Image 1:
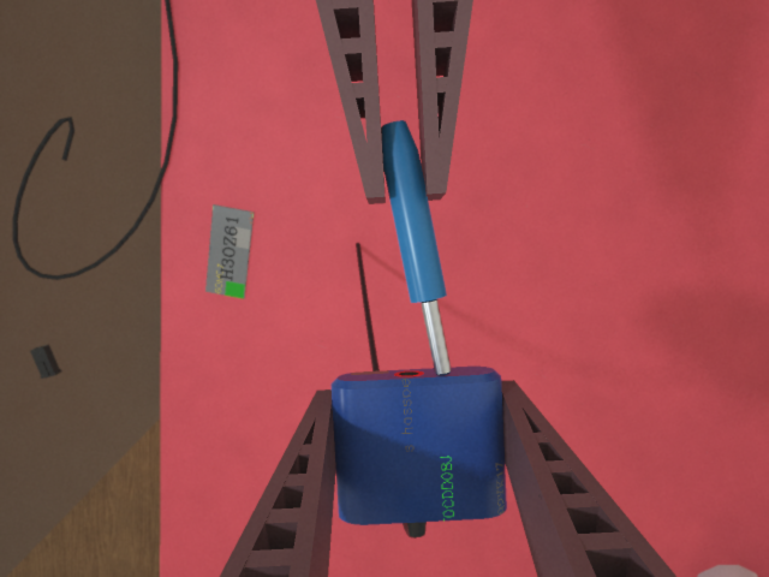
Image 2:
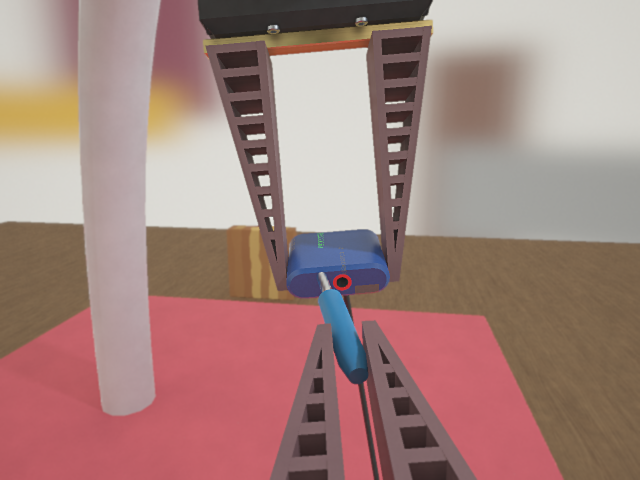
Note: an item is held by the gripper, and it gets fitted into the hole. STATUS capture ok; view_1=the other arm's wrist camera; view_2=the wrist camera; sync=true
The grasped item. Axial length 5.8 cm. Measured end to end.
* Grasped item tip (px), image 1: [443, 374]
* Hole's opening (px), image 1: [409, 373]
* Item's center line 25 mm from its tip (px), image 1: [422, 269]
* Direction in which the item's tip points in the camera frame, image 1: [0.20, 0.98, 0.07]
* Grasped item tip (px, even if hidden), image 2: [321, 276]
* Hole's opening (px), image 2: [342, 282]
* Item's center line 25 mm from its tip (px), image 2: [334, 310]
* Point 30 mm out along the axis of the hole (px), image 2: [348, 329]
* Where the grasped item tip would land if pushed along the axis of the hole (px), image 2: [321, 275]
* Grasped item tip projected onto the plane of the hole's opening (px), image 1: [443, 375]
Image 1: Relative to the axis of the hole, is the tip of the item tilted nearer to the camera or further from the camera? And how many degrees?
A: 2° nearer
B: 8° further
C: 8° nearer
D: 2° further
D
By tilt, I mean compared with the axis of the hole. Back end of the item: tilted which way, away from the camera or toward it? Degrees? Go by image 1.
Toward the camera, 2°
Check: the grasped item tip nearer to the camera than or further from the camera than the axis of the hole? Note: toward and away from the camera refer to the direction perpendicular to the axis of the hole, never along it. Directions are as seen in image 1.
Nearer
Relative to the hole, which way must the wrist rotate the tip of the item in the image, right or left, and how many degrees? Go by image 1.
Left, 8 degrees
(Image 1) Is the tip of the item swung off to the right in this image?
Yes.
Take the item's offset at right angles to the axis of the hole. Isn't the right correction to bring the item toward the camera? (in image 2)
No
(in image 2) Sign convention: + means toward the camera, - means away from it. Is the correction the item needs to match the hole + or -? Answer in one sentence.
The correction is -.
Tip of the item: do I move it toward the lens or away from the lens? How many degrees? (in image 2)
Toward the lens, 2°
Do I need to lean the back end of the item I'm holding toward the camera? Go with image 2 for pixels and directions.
No.
